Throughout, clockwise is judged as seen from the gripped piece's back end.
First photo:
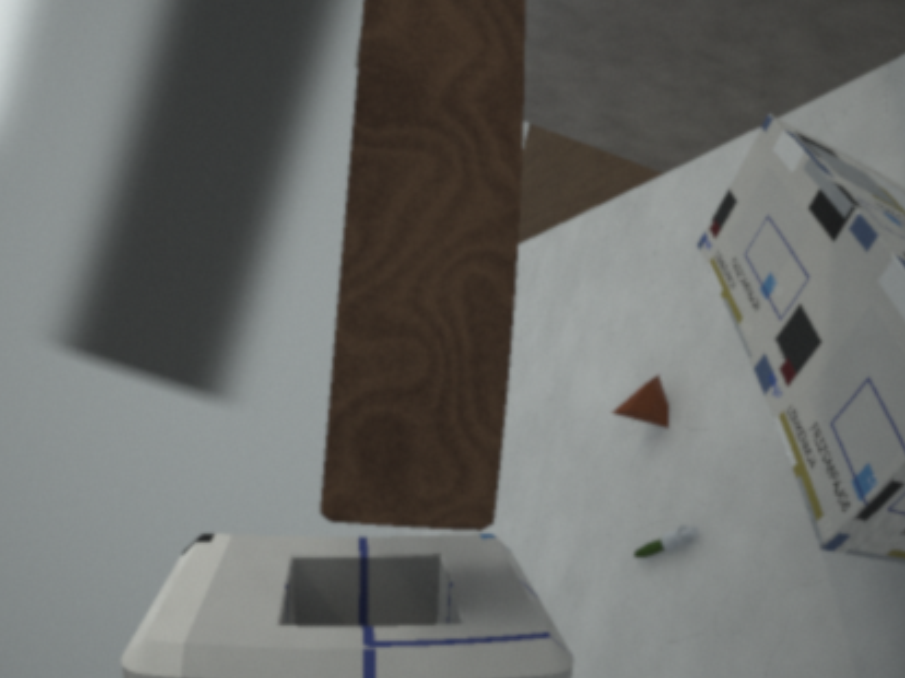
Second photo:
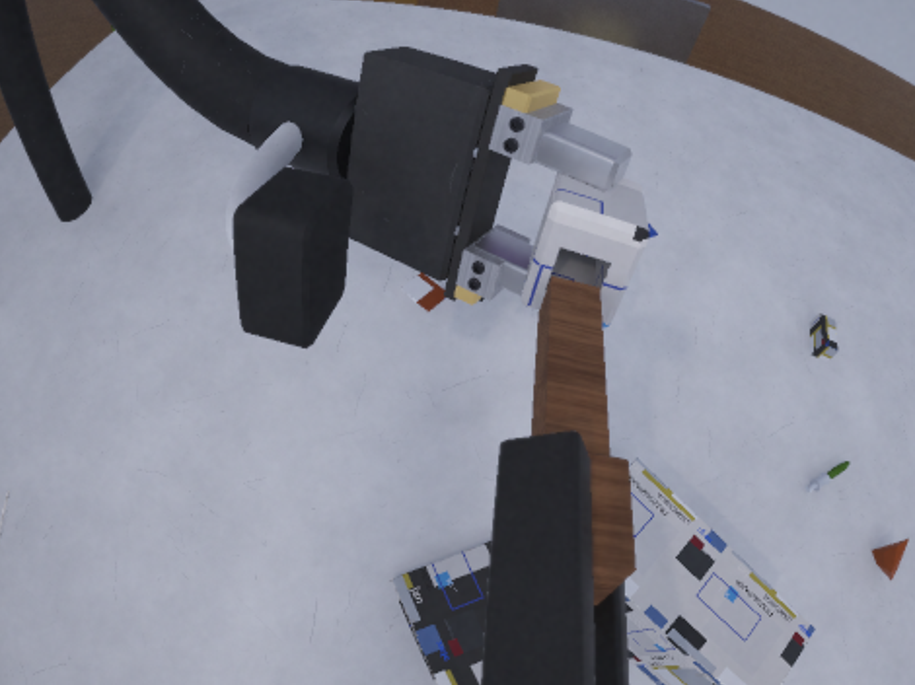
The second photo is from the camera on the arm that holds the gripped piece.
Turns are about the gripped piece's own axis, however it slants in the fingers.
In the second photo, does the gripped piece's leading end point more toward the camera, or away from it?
away
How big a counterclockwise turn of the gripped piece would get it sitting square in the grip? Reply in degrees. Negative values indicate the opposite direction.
31
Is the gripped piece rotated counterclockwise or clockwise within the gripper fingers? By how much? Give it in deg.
31 deg clockwise
